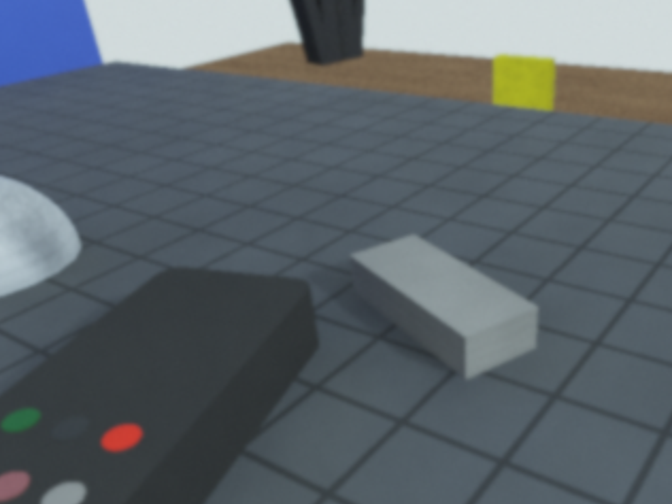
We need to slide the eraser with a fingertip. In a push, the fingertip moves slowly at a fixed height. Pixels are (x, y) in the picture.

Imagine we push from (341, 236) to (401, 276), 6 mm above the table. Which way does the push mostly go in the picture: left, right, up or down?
right

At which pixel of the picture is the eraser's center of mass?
(437, 298)

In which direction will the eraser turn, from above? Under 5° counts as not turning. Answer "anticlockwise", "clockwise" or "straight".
straight
